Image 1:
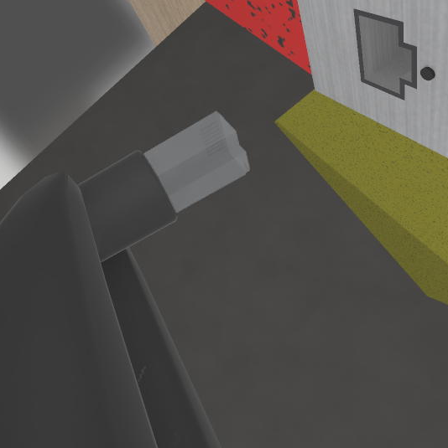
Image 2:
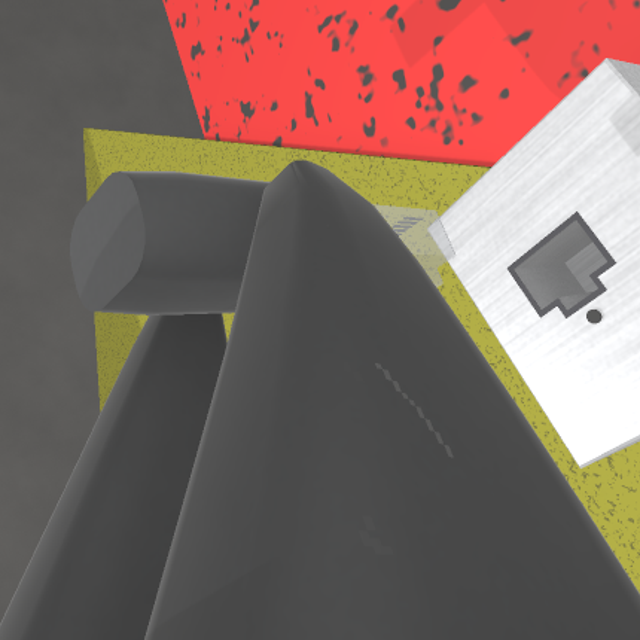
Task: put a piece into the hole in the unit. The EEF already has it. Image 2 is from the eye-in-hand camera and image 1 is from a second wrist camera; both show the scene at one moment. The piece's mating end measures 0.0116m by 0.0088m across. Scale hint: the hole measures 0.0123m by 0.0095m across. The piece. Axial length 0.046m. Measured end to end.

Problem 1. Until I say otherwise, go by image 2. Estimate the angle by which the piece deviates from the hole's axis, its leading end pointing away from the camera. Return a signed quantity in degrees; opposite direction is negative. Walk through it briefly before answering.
Leading end at (414, 254)
30 mm back along its center line: (235, 248)
If it were straight, that would be at (235, 271)
The difference has a component of 2.0 px closer to the camera
At about 5.73 px/mm, that's 2.0 / 5.73 = 0.3 mm
Its tail end leans asin(0.3 / 30) = 1° that way, so its leading end points farther from the camera
Final answer: 1
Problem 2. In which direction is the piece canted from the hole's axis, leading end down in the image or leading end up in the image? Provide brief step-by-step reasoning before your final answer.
Leading end at (414, 254)
30 mm back along its center line: (235, 248)
If it were straight, that would be at (235, 271)
The difference has a component of 22.9 px up in the image
At about 9.32 px/mm, that's 22.9 / 9.32 = 2.5 mm
Its tail end leans asin(2.5 / 30) = 5° that way, so its leading end points down in the image
Final answer: down
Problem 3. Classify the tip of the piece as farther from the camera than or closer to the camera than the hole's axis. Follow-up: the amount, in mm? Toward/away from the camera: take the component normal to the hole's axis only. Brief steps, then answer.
Image 2: leading end at (414, 254), hole at (558, 265)
Image 1: leading end at (232, 142), hole at (379, 55)
Let g be the gap along the axis, d the offset away from image 2's camera, and s the offset downward in image 2
s ≈ -3.7 mm
In image 2 it looks 17.1 mm out along the axis: 0.49 g + 0.87 d + 0.03 s = 17.1
In image 1 it looks 24.2 mm out along the axis: 0.86 g + 0.49 d - 0.15 s = 24.2
Solving: g = 23.9 mm, d = 6.3 mm
Final answer: 6.3 mm farther
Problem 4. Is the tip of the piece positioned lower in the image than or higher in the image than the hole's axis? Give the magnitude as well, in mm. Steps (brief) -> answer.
Leading end at (414, 254), hole at (558, 265)
Gap along the axis ≈ 24.0 mm
Pushed straight in, it lands at (515, 245)
Its miss has a component of 25.0 px up in the image
Scale that way ≈ 6.76 px/mm
Offset = 25.0 / 6.76 = 3.7 mm
Final answer: 3.7 mm higher
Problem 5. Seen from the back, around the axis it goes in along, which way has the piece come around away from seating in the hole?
Clockwise
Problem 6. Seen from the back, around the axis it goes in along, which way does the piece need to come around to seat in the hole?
Counterclockwise
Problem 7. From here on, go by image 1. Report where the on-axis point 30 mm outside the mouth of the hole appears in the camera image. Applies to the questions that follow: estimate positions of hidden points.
(216, 165)
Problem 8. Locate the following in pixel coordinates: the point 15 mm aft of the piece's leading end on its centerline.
(159, 184)
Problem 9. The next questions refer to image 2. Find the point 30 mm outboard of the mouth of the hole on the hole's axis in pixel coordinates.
(428, 282)
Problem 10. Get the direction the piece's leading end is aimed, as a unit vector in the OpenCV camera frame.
[0.78, 0.03, 0.62]
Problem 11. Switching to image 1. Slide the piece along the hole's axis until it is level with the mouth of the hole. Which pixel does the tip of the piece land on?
(351, 62)
